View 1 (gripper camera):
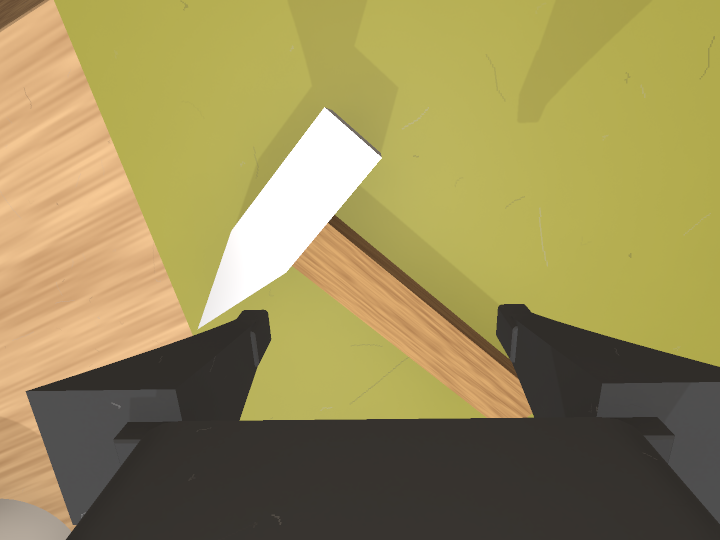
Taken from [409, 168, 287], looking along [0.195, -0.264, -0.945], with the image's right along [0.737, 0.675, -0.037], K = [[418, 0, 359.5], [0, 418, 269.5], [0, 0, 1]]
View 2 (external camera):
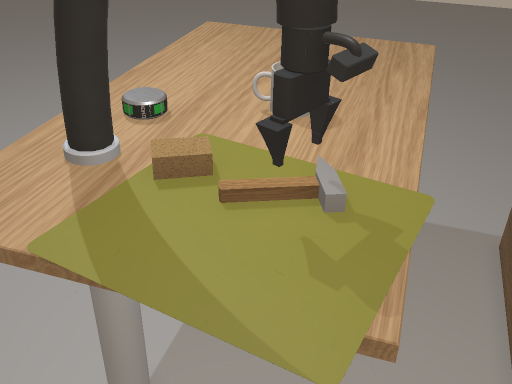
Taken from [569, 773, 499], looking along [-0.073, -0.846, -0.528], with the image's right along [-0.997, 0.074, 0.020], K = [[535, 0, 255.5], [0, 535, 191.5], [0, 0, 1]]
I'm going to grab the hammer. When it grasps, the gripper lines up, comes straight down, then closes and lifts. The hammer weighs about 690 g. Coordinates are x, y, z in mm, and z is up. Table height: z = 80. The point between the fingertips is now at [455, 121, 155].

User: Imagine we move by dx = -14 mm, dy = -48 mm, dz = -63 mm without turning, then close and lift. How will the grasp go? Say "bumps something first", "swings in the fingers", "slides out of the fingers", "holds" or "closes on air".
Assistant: bumps something first
